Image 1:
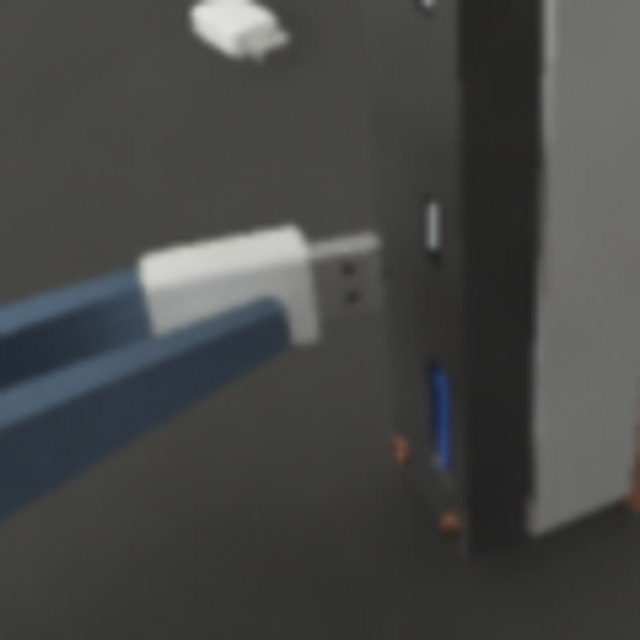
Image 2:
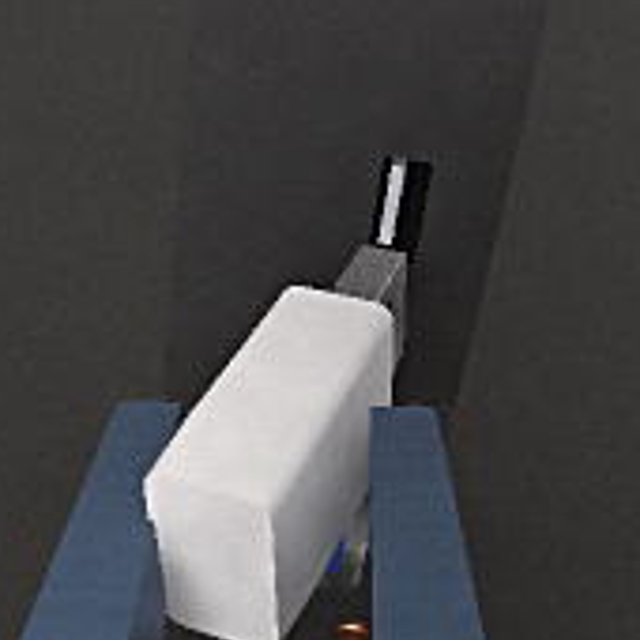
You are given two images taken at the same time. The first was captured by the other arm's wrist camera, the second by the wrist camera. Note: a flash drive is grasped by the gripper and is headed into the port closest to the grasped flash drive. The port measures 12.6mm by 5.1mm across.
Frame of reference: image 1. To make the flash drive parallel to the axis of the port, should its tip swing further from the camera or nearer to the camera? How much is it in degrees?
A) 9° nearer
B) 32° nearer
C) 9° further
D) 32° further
C
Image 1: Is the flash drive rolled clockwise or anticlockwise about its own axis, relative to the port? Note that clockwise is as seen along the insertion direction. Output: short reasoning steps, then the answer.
Across its tip, its midline runs from (378, 238) to (384, 301)
Matched to the port, that would run from (379, 241) to (383, 298)
So it's rolled about 8° anticlockwise
So: anticlockwise
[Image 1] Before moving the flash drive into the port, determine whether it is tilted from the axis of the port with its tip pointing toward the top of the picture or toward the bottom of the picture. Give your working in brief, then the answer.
Tip at (381, 270)
30 mm back along its center line: (199, 304)
If it were straight, that would be at (208, 328)
The difference has a component of 24.8 px toward the top of the picture
At about 6.32 px/mm, that's 24.8 / 6.32 = 3.9 mm
Its rear end leans asin(3.9 / 30) = 7° that way, so its tip points toward the bottom of the picture
So: down
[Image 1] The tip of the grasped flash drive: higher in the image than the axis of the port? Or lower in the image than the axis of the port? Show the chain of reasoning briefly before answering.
Tip at (381, 270), port at (432, 231)
Gap along the axis ≈ 9.5 mm
Pushed straight in, it lands at (433, 252)
Its miss has a component of 21.1 px toward the bottom of the picture
Scale that way ≈ 6.09 px/mm
Offset = 21.1 / 6.09 = 3.5 mm
So: lower
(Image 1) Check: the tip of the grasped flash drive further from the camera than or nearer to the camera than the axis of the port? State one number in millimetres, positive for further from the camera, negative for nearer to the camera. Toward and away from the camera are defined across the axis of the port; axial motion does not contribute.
2.7
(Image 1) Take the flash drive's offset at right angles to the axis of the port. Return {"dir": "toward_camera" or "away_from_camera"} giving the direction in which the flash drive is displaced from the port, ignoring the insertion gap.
{"dir": "away_from_camera"}
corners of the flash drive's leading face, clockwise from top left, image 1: (375, 231), (381, 245), (387, 308), (381, 294)
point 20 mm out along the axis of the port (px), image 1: (319, 267)
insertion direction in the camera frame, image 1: [0.88, -0.30, 0.37]
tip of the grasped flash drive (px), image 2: (383, 299)
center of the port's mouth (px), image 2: (399, 211)
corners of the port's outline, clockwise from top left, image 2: (384, 154), (433, 163), (413, 265), (366, 256)
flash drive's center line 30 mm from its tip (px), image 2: (257, 500)
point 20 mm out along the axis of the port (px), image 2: (374, 328)
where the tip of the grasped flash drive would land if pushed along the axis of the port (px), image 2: (394, 246)
